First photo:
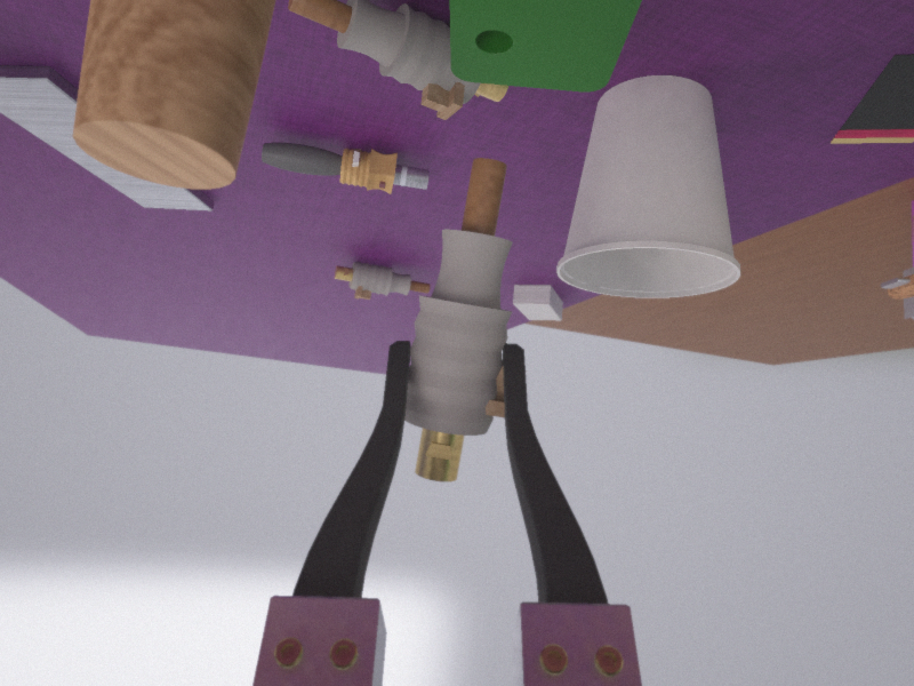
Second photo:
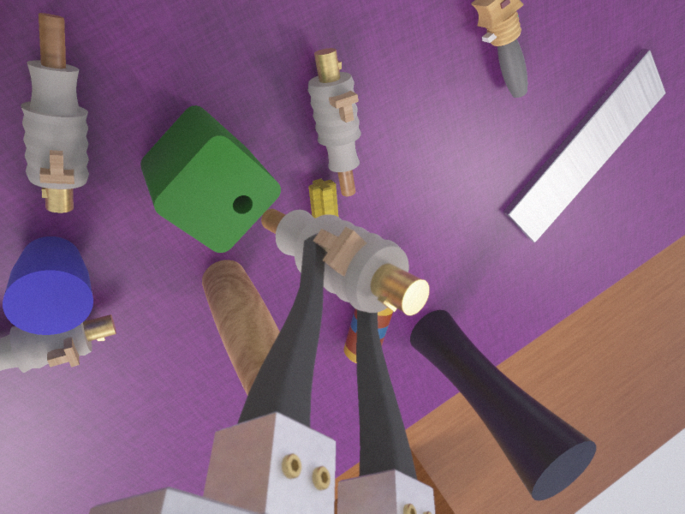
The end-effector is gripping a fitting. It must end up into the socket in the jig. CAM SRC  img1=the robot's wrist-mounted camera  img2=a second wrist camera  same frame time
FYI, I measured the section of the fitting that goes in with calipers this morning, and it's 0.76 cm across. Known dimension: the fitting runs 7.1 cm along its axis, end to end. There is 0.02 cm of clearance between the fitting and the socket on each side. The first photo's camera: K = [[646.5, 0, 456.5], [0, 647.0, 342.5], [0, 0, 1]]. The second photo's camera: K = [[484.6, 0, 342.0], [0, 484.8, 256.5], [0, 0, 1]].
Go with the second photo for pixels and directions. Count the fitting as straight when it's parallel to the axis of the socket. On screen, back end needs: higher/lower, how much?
Lower, 5°
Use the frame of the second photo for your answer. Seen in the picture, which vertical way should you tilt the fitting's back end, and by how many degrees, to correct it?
Down, 5°
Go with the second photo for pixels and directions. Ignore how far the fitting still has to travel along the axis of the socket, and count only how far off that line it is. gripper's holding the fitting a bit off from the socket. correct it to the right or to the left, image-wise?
to the left
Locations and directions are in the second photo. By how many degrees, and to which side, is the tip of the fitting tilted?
14° to the left
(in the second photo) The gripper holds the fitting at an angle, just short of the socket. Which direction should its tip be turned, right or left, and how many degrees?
Right, 14 degrees
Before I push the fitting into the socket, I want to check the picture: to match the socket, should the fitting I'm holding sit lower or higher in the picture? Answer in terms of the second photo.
lower
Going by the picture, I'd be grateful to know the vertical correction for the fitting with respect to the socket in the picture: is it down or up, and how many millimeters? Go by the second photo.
Down, 5.0 mm
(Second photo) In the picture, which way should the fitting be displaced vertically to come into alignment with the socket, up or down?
Down
